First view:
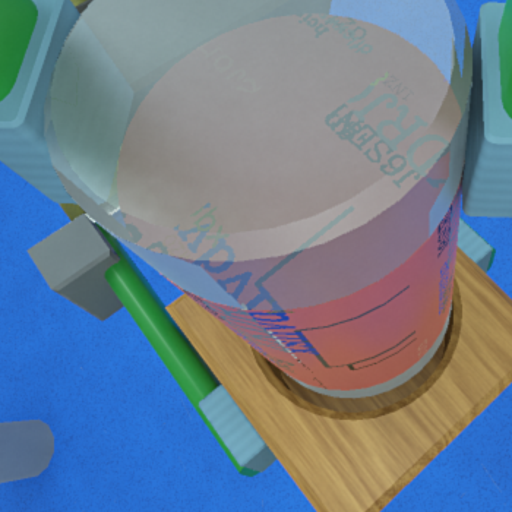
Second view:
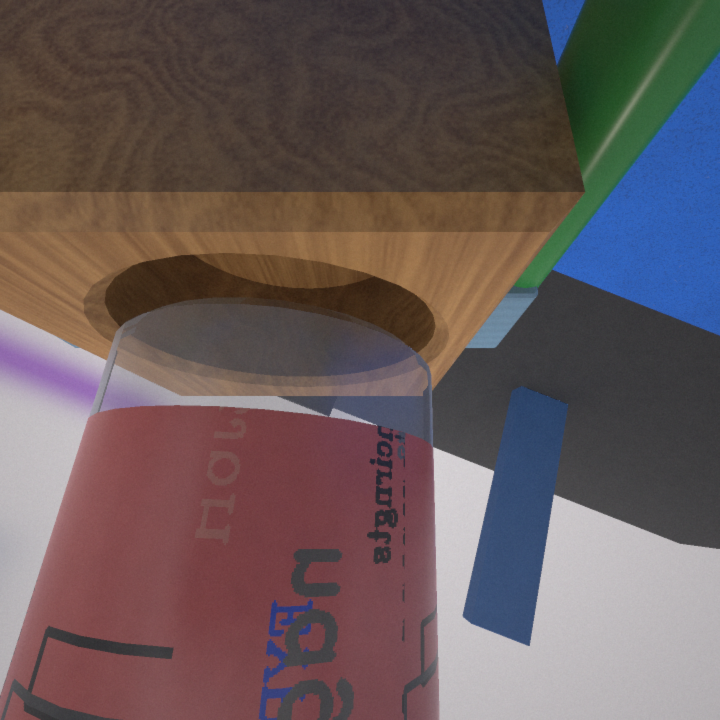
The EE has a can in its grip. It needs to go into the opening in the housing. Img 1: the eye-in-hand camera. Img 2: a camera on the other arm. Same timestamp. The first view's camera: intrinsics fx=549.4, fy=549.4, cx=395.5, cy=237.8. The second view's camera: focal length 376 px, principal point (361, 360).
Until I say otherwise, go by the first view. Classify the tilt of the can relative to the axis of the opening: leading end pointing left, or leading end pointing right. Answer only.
Right

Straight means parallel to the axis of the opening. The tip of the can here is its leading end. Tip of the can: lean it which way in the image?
Left

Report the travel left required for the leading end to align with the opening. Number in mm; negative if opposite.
0

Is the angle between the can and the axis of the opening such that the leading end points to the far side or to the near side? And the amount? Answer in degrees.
Near side, 2 degrees

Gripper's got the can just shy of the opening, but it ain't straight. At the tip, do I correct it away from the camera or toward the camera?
Away
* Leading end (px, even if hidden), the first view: (355, 301)
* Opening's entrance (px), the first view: (354, 307)
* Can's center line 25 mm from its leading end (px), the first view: (340, 264)
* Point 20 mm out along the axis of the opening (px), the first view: (349, 282)
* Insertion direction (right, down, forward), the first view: [-0.01, 0.41, 0.91]
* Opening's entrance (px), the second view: (282, 347)
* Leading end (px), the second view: (284, 366)
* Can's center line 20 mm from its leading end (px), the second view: (268, 492)
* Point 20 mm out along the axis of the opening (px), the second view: (274, 469)
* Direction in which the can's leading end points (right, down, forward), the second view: [0.05, -0.93, 0.36]
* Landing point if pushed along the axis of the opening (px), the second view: (286, 347)
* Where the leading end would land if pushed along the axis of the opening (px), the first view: (356, 305)

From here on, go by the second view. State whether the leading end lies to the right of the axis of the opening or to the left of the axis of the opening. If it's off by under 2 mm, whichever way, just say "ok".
ok
